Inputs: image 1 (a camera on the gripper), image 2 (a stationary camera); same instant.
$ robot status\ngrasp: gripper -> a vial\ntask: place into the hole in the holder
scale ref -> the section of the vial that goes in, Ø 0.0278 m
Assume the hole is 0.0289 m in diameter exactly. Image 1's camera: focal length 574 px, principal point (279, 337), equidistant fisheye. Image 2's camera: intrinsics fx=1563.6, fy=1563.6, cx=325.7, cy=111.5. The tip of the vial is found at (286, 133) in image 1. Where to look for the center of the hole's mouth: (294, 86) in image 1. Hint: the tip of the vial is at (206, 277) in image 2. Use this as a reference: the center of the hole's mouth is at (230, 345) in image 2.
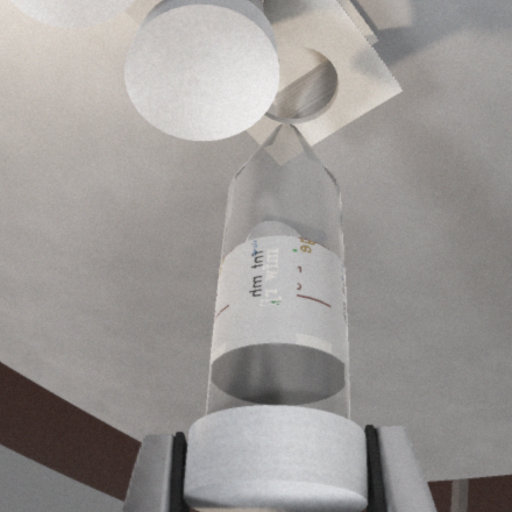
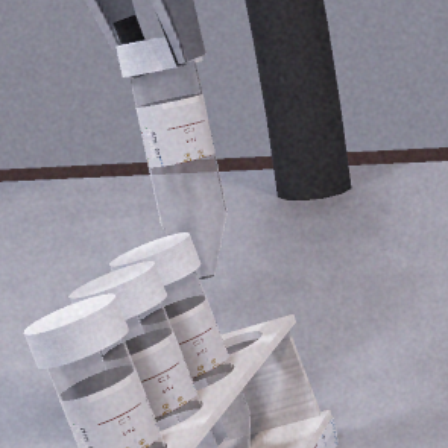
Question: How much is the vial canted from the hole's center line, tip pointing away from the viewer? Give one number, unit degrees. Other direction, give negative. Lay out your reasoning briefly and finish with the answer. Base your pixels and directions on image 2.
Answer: If it were straight, the vial would be seen about 80° from end-on
It's seen about 80° from end-on
Its back end leans 80 - 80 = 0°
Final answer: 0
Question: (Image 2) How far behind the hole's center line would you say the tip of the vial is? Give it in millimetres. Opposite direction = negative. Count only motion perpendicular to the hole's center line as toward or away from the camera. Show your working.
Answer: Image 2: tip at (206, 277), hole at (230, 345)
Image 1: tip at (286, 133), hole at (294, 86)
Let g be the gap along the axis, d the offset away from image 2's camera, and s the offset to the right in image 2
s ≈ 1.2 mm
In image 2 it looks 29.7 mm out along the axis: 0.97 g + 0.23 d = 29.7
In image 1 it looks -3.9 mm across the axis (right is positive): 0.81 d - 0.59 s = -3.9
Solving: g = 31.6 mm, d = -3.9 mm
Final answer: -3.9
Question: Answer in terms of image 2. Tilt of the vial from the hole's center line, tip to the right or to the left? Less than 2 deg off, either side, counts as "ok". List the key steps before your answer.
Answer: Tip at (206, 277)
50 mm back along its center line: (181, 159)
If it were straight, that would be at (163, 164)
The difference has a component of 19.1 px to the right
At about 2.45 px/mm, that's 19.1 / 2.45 = 7.8 mm
Its back end leans asin(7.8 / 50) = 9° that way, so its tip points to the left
Final answer: left
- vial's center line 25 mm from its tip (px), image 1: (284, 196)
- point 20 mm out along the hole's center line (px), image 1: (298, 115)
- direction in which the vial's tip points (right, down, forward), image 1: [0.03, -0.86, 0.51]
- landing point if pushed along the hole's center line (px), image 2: (233, 346)
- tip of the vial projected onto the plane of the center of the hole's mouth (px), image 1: (281, 84)
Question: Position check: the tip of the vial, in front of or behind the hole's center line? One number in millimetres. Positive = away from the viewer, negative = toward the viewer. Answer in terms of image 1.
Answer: -1.3
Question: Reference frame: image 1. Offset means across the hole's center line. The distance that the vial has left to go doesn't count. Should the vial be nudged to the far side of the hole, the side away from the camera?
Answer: Yes
